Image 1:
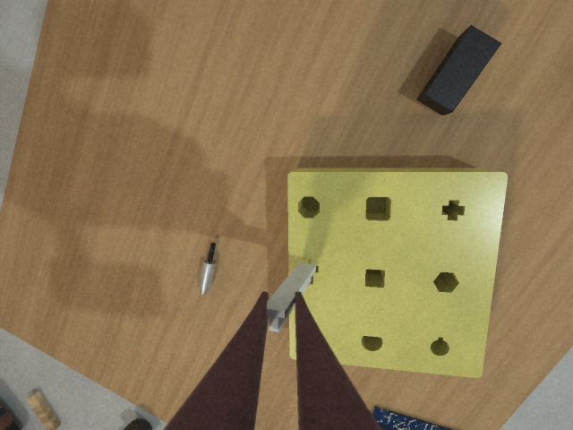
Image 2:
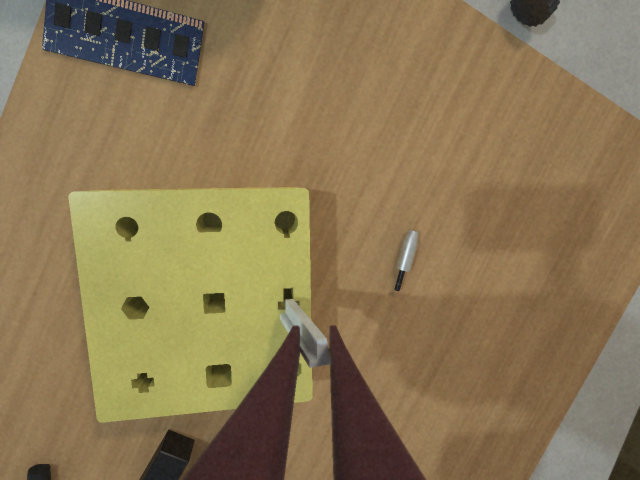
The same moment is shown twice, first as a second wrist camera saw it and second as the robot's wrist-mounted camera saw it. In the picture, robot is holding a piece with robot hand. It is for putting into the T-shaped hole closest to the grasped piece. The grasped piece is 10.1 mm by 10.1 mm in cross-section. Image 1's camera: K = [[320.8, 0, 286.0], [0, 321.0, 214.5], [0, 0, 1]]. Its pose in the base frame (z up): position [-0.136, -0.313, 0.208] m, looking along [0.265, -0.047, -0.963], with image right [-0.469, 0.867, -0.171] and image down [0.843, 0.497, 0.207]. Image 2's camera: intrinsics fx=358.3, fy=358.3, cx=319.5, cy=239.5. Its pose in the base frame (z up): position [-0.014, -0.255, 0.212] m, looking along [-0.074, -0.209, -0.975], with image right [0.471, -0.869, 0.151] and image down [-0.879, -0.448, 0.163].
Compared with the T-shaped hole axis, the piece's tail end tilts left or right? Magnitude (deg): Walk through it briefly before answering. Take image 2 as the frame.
Tip at [289, 308]
50 mm back along its center line: [320, 350]
If it were straight, that would be at [298, 355]
The difference has a component of 22.2 px right
At about 2.66 px/mm, that's 22.2 / 2.66 = 8.3 mm
Its tail end leans asin(8.3 / 50) = 10° that way, so its tip points left
So: Right, 10 degrees

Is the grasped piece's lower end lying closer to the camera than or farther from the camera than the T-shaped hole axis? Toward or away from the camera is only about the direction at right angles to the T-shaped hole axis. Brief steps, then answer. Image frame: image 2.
Image 2: tip at [289, 308], T-shaped hole at [288, 298]
Image 1: tip at [307, 272], T-shaped hole at [308, 274]
Let g be the gap along the axis, d the offset away from image 2's camera, and s the offset to the right in image 2
s ≈ -0.5 mm
In image 2 it looks 5.1 mm out along the axis: 0.33 g + 0.95 d = 5.1
In image 1 it looks -1.2 mm out along the axis: 0.4 g - 0.84 d + 0.36 s = -1.2
Solving: g = 5.0 mm, d = 3.6 mm
So: Farther
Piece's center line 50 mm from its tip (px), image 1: [275, 317]
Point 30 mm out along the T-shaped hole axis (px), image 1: [302, 298]
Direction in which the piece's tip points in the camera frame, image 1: [0.33, -0.22, 0.92]
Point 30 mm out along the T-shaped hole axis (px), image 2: [293, 320]
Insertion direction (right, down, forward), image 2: [-0.15, -0.16, 0.98]
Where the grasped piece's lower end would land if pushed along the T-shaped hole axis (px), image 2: [288, 305]
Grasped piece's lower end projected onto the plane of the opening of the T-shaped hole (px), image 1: [308, 268]
